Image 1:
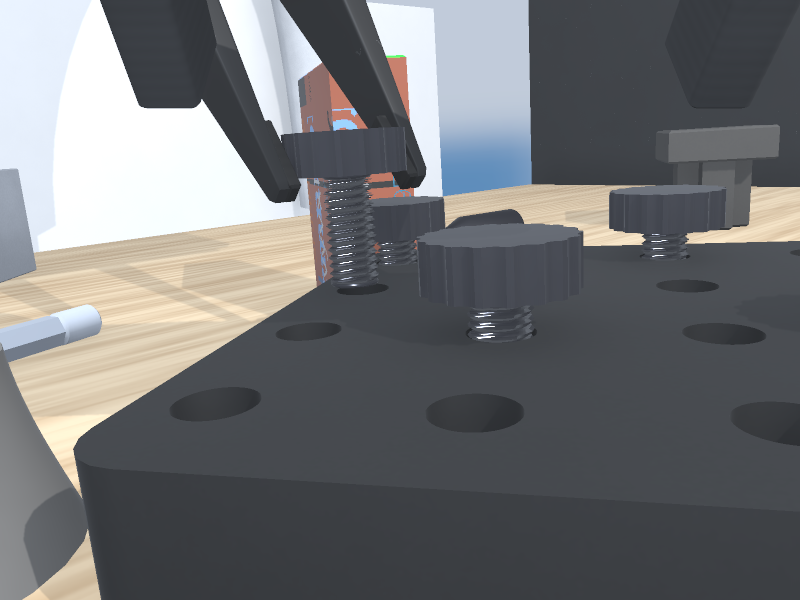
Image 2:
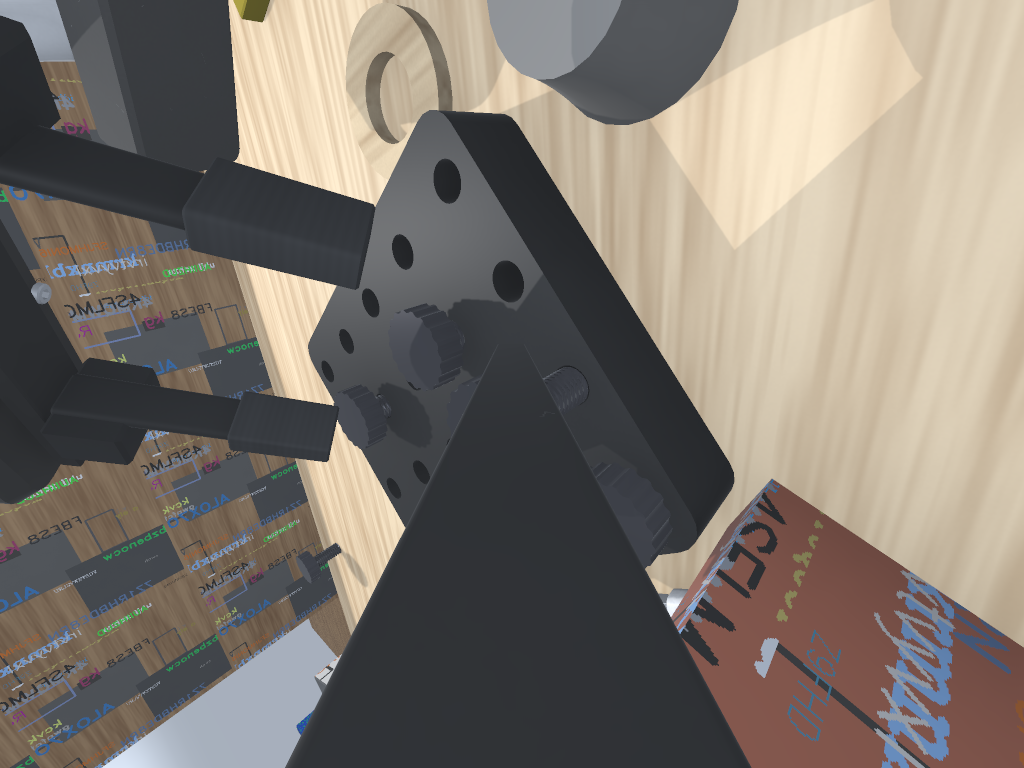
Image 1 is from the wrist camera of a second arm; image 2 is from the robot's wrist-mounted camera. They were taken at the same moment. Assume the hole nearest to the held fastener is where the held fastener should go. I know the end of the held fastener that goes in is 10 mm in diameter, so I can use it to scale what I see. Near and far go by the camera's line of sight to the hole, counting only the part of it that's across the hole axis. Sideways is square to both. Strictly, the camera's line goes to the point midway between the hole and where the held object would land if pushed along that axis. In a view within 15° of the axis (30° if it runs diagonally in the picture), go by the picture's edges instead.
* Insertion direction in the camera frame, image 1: [0.06, 0.97, 0.23]
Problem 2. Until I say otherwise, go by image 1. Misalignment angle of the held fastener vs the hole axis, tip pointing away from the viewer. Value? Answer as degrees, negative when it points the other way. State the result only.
0
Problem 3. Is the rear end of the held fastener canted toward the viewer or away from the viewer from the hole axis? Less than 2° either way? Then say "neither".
neither
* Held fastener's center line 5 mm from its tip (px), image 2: (560, 392)
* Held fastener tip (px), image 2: (572, 385)
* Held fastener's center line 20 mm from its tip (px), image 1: (347, 184)
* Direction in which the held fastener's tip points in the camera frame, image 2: [0.67, -0.35, 0.66]
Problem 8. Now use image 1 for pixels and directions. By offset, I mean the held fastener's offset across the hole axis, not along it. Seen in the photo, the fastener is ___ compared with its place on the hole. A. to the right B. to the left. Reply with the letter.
B
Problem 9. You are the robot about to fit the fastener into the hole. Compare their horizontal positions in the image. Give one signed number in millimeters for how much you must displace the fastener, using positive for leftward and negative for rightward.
-1 mm
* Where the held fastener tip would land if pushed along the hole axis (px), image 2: (574, 383)
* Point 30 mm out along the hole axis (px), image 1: (351, 137)
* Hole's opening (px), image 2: (570, 385)
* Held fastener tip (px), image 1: (355, 283)
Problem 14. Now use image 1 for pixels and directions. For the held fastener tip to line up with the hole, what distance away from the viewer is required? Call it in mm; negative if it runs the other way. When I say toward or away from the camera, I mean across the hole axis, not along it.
0
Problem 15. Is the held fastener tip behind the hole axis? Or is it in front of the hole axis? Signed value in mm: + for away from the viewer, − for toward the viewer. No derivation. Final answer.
0
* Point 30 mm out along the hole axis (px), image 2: (487, 437)
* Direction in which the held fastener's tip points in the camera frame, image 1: [0.06, 0.97, 0.23]
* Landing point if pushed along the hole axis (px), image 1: (355, 289)
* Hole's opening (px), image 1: (362, 289)
